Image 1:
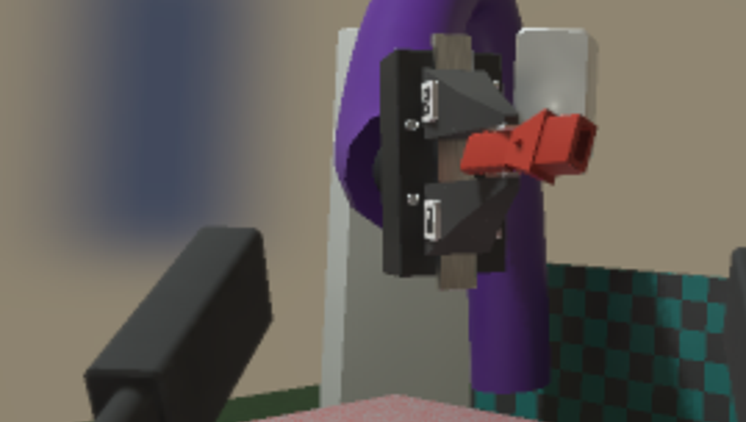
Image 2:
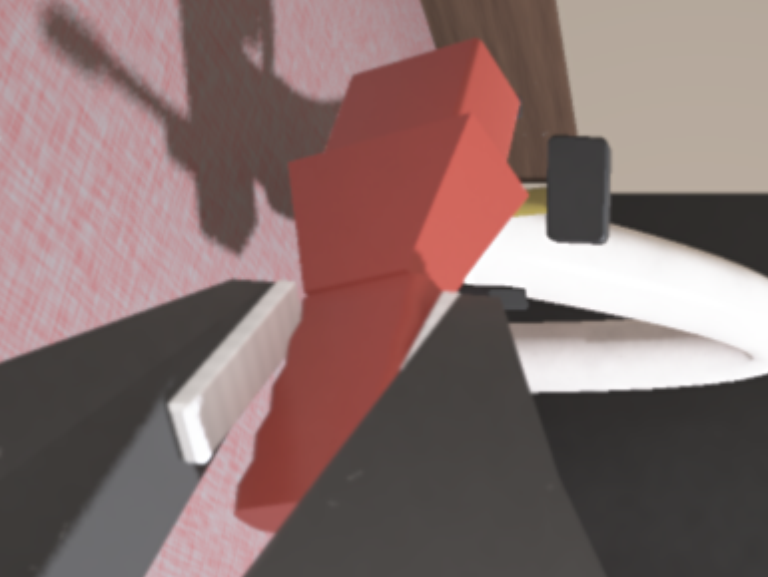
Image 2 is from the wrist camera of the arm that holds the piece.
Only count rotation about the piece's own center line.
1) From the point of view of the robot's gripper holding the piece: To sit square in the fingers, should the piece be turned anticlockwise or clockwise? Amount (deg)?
23° clockwise

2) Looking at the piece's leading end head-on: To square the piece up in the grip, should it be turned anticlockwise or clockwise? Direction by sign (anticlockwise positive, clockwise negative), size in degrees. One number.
23

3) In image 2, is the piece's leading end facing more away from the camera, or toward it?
away

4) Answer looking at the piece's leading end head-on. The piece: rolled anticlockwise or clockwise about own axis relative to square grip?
clockwise
